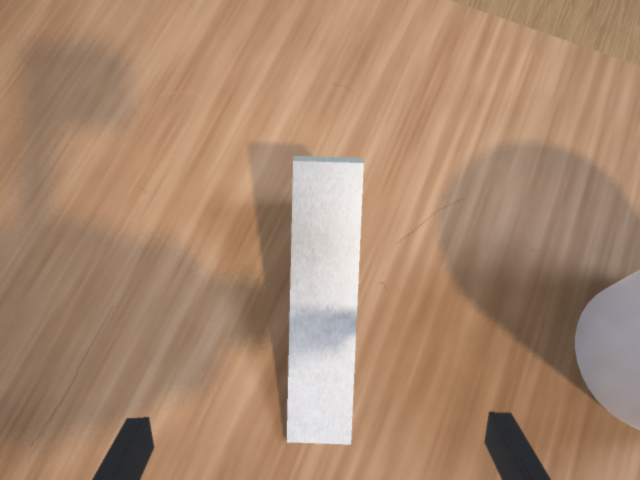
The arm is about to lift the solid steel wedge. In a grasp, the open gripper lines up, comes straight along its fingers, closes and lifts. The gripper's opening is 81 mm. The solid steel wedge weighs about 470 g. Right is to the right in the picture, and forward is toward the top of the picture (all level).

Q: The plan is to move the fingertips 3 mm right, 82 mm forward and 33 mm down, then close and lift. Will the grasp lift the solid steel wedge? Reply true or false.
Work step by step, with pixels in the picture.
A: Open fingertips: (217, 175) and (438, 172)
Their height above the table: 38 mm
Way in: clear.
The fingers overlap it by 7 mm from their tips.
Width at the pads: 24 mm
Once gripped, the pads press on it head-on.
Weight: about 470 g
Center of mass: (324, 272)
The pads can hold that.
Answer: true
